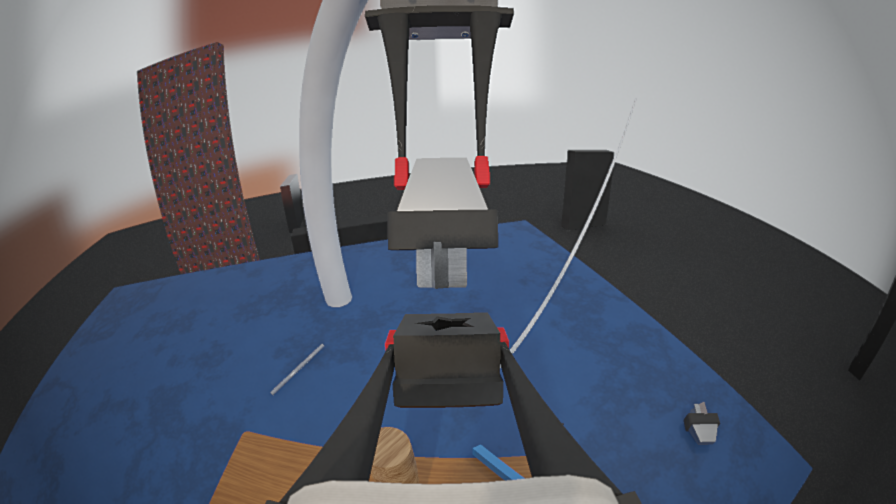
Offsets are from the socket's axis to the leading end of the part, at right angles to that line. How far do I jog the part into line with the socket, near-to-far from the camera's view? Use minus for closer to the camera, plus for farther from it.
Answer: -8 mm
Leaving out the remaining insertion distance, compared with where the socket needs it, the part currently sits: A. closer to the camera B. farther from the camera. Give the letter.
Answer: B
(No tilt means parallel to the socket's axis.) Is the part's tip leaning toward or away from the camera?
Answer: It's leaning toward the camera.
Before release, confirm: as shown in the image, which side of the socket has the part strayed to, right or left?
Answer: Left
